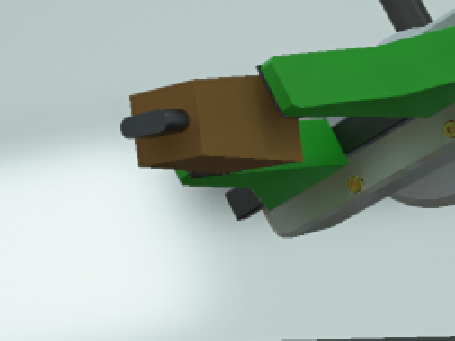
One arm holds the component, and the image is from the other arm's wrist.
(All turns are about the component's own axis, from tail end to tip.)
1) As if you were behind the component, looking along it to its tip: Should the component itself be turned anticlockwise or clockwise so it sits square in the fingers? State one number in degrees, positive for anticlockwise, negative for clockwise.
-21
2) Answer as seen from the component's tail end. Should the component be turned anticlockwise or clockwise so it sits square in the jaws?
Clockwise
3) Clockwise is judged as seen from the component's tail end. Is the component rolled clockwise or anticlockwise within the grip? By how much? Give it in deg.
Anticlockwise, 21 degrees
